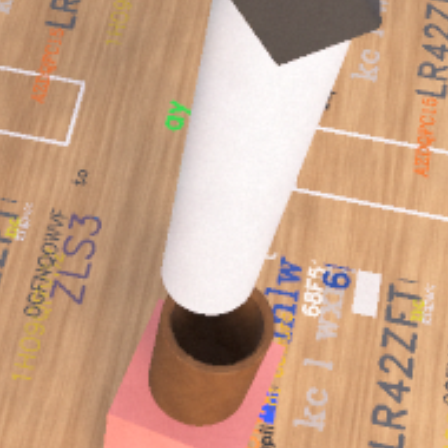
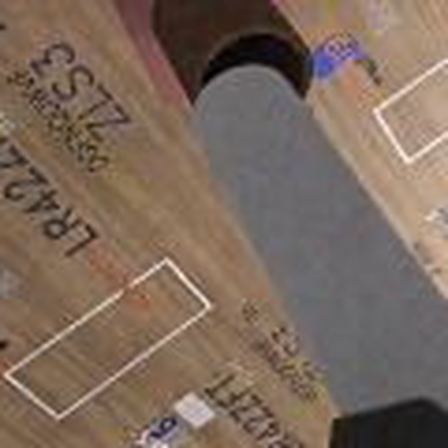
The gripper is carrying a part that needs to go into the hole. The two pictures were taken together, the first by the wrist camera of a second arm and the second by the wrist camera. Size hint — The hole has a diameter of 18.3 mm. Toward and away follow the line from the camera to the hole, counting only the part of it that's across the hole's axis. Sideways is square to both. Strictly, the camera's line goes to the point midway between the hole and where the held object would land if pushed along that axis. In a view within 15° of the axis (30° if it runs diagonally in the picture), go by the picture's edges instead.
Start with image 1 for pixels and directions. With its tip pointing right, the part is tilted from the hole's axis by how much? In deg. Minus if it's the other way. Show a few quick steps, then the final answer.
Tip at (208, 272)
50 mm back along its center line: (261, 91)
If it were straight, that would be at (261, 91)
The difference has a component of 0.0 px left
At about 7.44 px/mm, that's 0.0 / 7.44 = 0.0 mm
Its tail end leans asin(0.0 / 50) = 0° that way
Answer: 0
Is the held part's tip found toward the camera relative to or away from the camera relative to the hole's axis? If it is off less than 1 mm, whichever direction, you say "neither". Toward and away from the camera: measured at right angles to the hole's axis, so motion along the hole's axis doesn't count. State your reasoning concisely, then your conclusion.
Image 1: tip at (208, 272), hole at (217, 321)
Image 2: tip at (243, 112), hole at (254, 81)
Let g be the gap along the axis, d the offset away from image 1's camera, and s the offset to the right in image 1
s ≈ -4.4 mm
In image 1 it looks 8.1 mm out along the axis: 0.46 g + 0.89 d + 0.02 s = 8.1
In image 2 it looks 3.4 mm out along the axis: 0.55 g - 0.83 d + 0.06 s = 3.4
Solving: g = 11.5 mm, d = 3.2 mm
Answer: Away
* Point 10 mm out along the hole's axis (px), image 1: (225, 297)
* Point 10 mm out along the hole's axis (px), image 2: (272, 108)
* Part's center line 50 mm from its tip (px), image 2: (362, 303)
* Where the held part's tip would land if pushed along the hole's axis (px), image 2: (224, 80)
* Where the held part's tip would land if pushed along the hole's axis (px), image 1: (200, 300)
